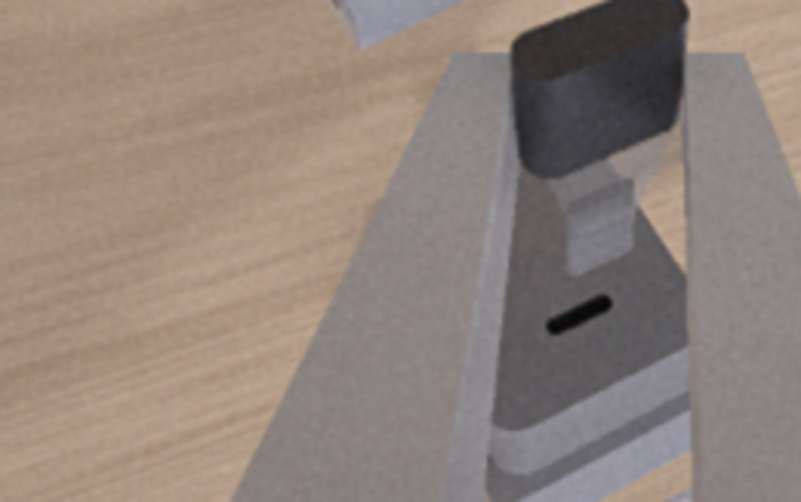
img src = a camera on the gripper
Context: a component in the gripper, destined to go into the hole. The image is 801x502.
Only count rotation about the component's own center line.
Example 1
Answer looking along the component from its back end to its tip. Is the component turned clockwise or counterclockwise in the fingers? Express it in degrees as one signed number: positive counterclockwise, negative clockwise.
30
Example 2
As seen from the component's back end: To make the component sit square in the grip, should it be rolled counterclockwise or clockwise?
clockwise
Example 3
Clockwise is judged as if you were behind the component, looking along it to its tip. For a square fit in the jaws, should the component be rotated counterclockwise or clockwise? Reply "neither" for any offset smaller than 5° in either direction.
clockwise
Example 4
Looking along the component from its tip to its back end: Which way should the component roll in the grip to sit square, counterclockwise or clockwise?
counterclockwise
